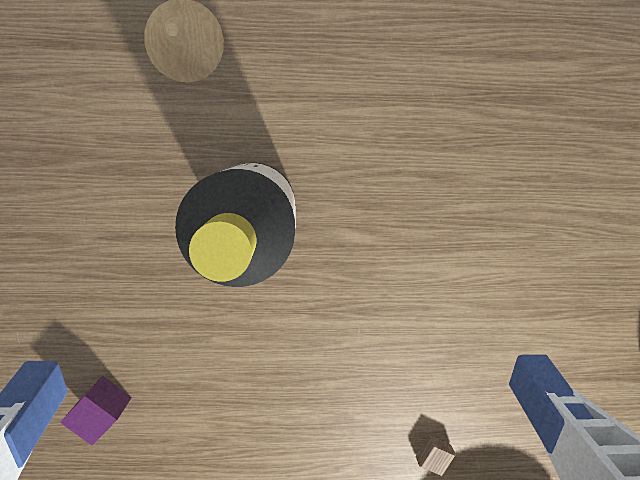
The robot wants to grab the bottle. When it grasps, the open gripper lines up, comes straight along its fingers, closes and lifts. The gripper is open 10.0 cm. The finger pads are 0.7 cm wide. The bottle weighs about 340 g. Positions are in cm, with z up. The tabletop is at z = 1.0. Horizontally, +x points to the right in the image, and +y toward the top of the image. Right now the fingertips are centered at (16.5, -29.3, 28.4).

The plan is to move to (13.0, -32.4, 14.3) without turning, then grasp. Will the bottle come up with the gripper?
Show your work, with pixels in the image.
Open fingertips: (140, 296) and (322, 295)
Their height above the table: 13.3 cm
Way in: clear.
Between the pads: nothing. They close 0.9 cm short of it.
Answer: No.

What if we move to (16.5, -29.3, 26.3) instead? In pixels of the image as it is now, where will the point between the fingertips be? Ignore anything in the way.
(293, 332)

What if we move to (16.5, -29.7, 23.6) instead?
(295, 310)
